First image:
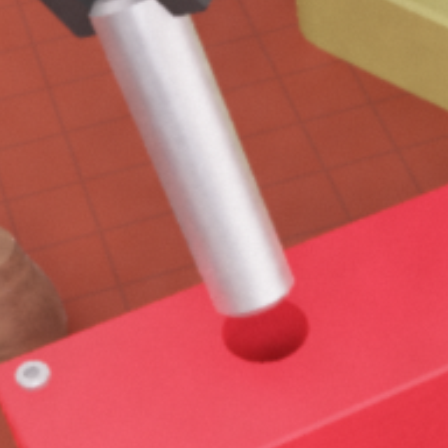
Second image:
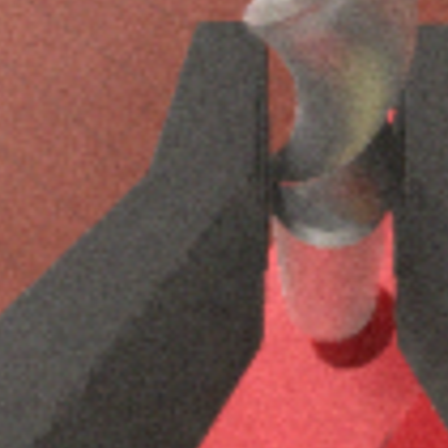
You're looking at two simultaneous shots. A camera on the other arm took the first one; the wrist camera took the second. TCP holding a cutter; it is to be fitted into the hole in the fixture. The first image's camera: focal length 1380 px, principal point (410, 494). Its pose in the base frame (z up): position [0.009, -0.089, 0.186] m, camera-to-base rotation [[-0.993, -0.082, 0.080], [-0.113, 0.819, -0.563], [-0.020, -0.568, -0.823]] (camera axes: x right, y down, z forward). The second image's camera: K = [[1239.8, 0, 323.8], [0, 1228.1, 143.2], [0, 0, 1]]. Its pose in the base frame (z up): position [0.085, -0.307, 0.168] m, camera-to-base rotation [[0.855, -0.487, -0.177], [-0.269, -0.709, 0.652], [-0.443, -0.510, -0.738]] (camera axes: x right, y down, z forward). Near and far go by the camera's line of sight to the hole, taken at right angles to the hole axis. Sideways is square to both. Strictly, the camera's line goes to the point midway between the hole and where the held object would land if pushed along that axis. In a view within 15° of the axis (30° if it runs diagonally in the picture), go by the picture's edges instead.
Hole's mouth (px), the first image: (265, 329)
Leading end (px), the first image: (257, 301)
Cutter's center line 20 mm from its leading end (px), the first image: (203, 169)
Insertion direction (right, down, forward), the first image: [0.02, 0.57, 0.82]
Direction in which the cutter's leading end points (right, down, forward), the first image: [0.31, 0.81, 0.49]
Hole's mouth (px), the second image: (353, 324)
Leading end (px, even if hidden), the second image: (329, 296)
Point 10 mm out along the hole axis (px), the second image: (319, 292)
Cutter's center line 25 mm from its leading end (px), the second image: (329, 241)
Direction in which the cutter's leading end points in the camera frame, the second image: [0.00, 0.36, 0.93]
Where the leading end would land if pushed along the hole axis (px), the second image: (352, 318)
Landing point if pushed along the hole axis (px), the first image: (263, 333)

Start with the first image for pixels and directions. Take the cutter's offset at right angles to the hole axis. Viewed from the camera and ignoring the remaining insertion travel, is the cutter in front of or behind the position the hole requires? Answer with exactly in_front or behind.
in_front

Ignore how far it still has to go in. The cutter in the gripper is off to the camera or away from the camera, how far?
To the camera, 1 mm.

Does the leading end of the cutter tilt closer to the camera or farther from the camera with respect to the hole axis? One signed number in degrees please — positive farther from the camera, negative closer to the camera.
-27

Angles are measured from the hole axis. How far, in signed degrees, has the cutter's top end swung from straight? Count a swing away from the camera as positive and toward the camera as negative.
+27°

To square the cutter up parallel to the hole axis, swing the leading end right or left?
Left

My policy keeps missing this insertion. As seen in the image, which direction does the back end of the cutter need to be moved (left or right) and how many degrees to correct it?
Right, 13 degrees

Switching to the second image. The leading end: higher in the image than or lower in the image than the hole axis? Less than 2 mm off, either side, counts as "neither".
neither

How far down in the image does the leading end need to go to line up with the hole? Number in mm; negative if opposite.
0
